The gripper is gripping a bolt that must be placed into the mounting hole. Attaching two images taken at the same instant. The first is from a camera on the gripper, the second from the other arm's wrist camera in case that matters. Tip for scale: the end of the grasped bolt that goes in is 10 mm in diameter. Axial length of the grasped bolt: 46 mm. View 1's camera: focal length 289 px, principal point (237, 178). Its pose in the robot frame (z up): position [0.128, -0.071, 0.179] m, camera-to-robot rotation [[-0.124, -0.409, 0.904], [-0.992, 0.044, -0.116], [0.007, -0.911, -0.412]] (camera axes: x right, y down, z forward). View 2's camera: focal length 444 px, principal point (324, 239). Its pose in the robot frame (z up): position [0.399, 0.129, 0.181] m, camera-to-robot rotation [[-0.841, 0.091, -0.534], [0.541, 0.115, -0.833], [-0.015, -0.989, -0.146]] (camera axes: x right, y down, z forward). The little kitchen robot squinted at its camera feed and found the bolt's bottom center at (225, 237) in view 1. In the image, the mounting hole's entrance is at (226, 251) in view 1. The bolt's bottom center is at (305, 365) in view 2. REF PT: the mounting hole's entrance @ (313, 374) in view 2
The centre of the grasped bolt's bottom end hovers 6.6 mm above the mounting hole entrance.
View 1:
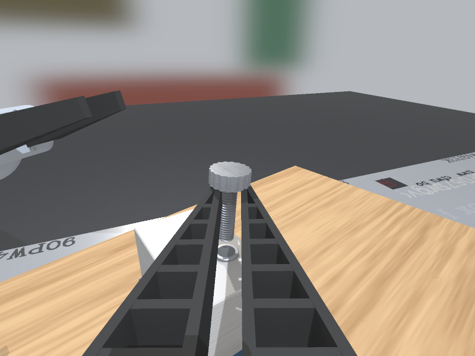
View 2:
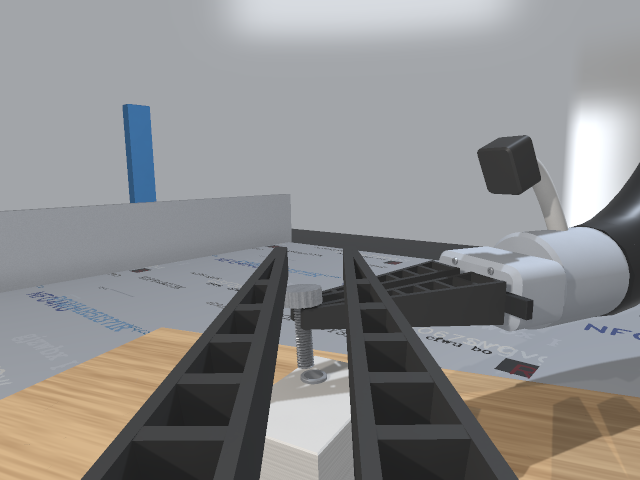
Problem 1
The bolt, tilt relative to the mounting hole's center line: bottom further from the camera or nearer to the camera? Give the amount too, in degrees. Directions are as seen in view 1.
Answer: 1 deg nearer
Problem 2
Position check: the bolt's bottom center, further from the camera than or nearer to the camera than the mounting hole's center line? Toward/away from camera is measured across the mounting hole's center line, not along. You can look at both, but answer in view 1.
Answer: Further
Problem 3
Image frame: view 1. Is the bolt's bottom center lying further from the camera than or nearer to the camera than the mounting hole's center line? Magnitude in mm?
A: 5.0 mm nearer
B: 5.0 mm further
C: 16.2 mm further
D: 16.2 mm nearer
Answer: B
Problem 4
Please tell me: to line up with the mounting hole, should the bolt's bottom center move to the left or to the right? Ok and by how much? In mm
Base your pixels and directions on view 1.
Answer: 0.0 mm
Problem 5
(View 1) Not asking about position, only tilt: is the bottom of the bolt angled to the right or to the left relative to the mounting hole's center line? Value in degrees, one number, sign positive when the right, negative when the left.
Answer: -4
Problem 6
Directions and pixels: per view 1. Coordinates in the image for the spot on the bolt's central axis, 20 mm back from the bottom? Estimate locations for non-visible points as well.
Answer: (227, 209)
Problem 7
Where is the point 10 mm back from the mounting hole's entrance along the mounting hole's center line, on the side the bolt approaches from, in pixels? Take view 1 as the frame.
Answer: (225, 237)
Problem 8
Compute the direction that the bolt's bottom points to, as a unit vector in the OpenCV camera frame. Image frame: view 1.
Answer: [-0.07, 0.92, 0.39]
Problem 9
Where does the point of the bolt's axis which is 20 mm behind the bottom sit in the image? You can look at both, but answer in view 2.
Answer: (303, 332)
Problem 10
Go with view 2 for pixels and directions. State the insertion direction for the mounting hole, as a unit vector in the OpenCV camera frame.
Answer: [0.01, 0.99, 0.15]
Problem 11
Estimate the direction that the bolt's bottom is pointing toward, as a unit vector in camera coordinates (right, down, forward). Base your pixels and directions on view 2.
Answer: [0.06, 0.99, 0.10]
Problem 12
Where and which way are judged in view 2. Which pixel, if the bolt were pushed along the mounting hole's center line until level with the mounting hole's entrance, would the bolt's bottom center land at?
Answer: (306, 376)
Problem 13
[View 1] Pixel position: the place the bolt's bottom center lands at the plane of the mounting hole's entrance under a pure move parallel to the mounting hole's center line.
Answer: (226, 246)
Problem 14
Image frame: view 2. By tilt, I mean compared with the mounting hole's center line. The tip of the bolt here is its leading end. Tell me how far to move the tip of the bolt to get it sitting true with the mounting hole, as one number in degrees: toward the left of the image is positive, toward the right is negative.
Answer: 3°
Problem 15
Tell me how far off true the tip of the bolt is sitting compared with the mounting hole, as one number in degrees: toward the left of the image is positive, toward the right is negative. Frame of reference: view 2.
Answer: -3°
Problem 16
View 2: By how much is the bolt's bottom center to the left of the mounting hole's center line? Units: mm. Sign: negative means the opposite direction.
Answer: 4.5
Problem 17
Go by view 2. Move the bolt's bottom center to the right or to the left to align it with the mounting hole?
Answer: Right
